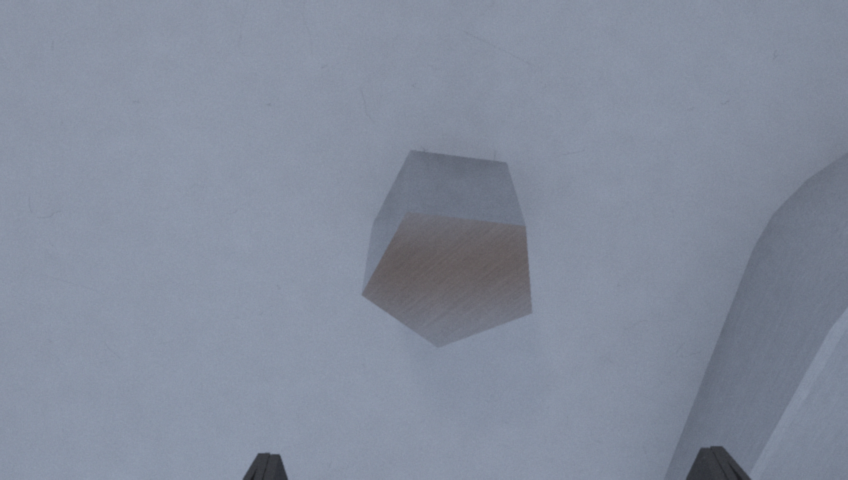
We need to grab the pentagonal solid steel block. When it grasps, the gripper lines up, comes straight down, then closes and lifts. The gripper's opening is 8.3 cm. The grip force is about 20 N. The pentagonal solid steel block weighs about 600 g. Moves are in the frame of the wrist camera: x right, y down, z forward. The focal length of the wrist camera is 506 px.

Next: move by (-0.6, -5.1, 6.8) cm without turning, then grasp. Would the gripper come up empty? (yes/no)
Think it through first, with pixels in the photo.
Open fingertips: (322, 236) and (565, 230)
Their height above the table: 1.4 cm
Way in: clear.
The fingers overlap it by 2.6 cm from their tips.
Width at the pads: 5.1 cm
Once gripped, the pads press on it about 5° from head-on.
Weight: about 600 g
Center of mass: (450, 244), 0.3 cm horizontally from the middle of where it's gripped
The pads can hold that.
Answer: no

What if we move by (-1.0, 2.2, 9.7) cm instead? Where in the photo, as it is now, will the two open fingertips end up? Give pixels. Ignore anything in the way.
(327, 420) and (534, 416)

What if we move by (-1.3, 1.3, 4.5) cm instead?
(283, 451) and (563, 447)

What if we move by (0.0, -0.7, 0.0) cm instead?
(288, 444) and (687, 438)
